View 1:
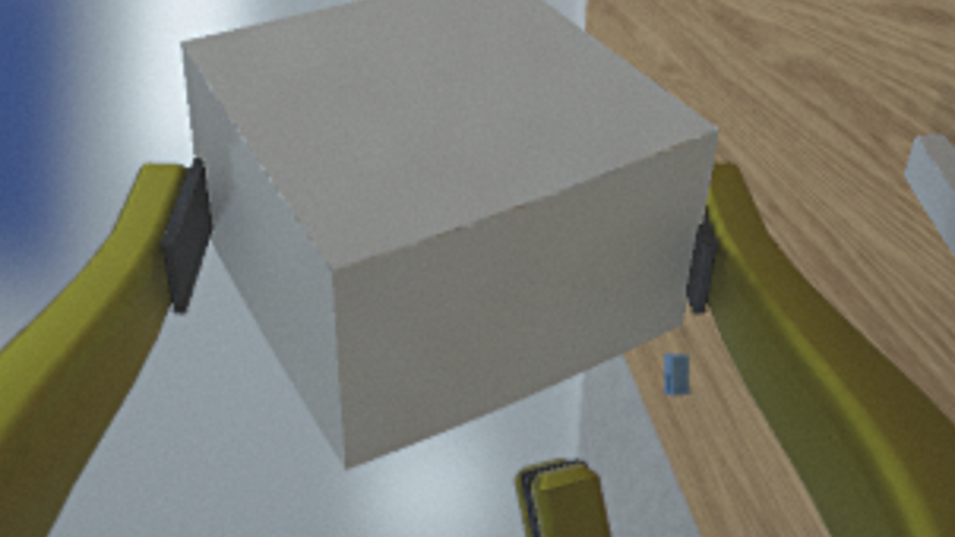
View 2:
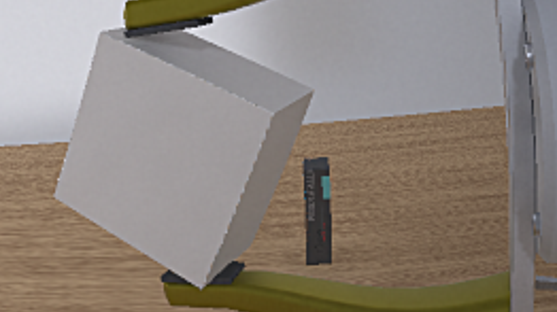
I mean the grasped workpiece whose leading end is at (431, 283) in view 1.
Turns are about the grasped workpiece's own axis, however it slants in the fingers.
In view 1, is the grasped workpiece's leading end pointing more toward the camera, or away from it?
Away
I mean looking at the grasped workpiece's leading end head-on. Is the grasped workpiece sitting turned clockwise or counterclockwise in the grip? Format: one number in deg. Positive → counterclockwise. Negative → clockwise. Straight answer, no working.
-29.0
